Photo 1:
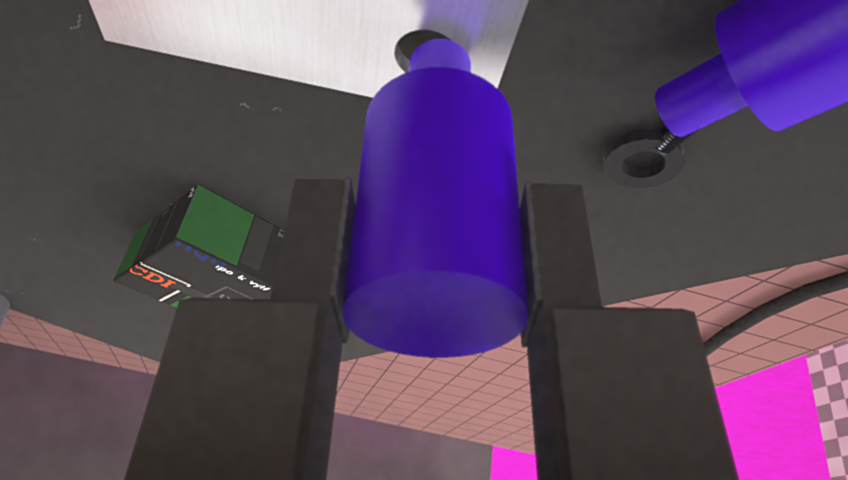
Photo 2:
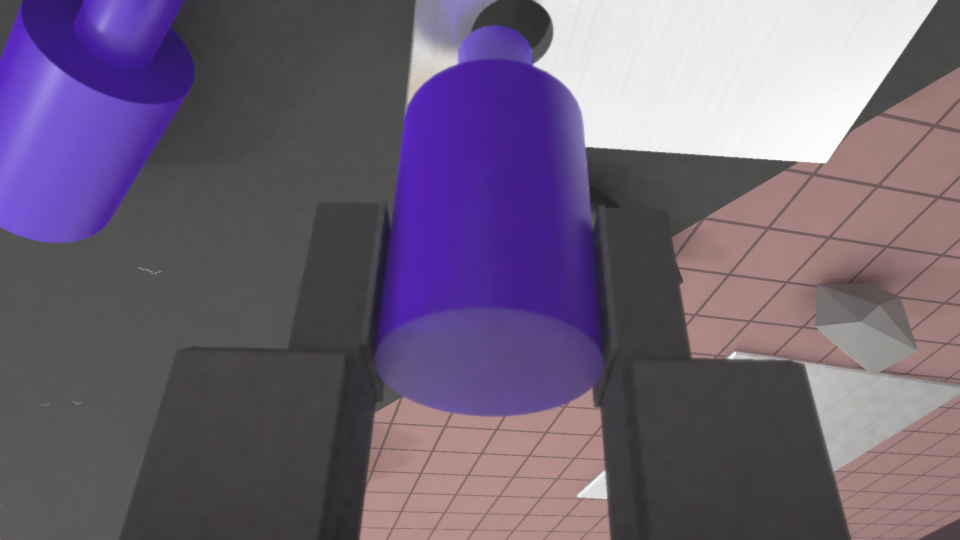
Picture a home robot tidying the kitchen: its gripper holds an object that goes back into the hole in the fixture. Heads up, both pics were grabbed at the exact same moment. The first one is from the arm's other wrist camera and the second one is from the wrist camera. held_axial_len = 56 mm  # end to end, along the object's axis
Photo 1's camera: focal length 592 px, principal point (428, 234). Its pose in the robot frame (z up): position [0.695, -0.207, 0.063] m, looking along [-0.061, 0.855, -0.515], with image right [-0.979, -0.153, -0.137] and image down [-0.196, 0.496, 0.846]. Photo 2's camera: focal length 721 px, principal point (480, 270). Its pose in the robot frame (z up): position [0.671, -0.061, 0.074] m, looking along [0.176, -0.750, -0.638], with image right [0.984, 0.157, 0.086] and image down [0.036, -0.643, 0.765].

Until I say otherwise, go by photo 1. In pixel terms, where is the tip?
(440, 63)

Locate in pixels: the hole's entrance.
(427, 56)

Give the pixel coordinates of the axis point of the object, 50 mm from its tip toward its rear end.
(435, 283)

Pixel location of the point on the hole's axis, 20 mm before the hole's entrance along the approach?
(412, 132)

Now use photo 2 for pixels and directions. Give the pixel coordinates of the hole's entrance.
(512, 35)

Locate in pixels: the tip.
(495, 55)

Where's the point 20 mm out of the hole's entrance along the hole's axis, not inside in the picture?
(528, 113)

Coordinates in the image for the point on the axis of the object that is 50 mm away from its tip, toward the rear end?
(489, 324)

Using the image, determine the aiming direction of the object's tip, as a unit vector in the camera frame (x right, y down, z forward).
[0.03, -0.81, 0.58]

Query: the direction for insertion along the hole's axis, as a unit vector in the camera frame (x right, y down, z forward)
[-0.09, -0.77, 0.64]

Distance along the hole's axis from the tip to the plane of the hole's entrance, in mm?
3.1 mm

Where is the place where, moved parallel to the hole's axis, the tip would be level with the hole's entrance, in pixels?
(493, 44)

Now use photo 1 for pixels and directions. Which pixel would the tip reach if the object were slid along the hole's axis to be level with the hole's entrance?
(442, 52)

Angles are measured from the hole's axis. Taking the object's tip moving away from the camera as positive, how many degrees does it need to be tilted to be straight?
-5°

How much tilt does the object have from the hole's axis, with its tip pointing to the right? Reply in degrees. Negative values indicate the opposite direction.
-6

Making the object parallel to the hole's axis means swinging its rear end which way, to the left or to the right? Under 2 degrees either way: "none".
Left

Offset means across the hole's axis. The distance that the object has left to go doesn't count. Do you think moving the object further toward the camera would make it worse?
Yes

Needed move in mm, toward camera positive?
-1.9 mm

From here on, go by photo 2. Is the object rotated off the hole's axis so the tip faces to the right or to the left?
Right

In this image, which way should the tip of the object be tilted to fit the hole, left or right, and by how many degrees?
Left, 7 degrees

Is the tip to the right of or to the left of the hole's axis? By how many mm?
Left, 3.3 mm
